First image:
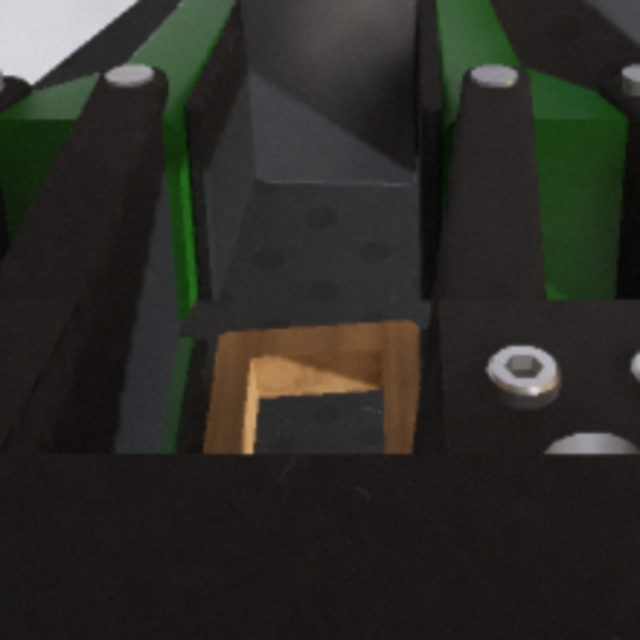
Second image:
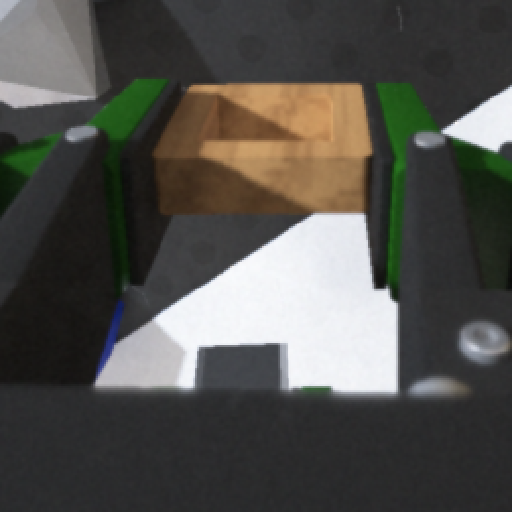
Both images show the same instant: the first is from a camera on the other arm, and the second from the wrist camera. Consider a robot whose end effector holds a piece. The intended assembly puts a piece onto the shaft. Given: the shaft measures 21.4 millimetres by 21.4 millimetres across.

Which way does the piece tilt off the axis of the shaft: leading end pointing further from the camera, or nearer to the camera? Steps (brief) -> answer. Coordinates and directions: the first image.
Leading end at (314, 409)
10 mm back along its center line: (319, 447)
If it were straight, that would be at (317, 450)
The difference has a component of 3.2 px further from the camera
At about 4.85 px/mm, that's 3.2 / 4.85 = 0.7 mm
Its back end leans asin(0.7 / 10) = 4° that way, so its leading end points nearer to the camera
Answer: Nearer
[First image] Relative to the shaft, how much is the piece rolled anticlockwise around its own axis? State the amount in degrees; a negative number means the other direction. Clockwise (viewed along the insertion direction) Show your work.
Across its leading end, its midline runs from (206, 416) to (422, 402)
Matched to the shaft, that would run from (207, 408) to (422, 411)
So it's rolled about 5° clockwise
Answer: -5
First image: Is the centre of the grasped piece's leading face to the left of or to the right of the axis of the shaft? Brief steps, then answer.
Leading end at (314, 409), shaft at (344, 147)
Gap along the axis ≈ 53.3 mm
Pushed straight on, it lands at (296, 148)
Its miss has a component of 47.5 px to the left
Scale that way ≈ 6.92 px/mm
Offset = 47.5 / 6.92 = 6.9 mm
Answer: Left
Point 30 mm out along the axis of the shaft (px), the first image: (351, 304)
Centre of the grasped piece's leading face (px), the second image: (271, 167)
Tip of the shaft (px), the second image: (241, 372)
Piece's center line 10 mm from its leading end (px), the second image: (269, 119)
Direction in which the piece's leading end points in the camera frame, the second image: [0.01, 0.94, 0.35]
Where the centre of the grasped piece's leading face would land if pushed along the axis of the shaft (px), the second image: (272, 372)
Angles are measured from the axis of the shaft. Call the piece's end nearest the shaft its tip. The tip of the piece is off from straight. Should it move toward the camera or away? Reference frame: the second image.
away
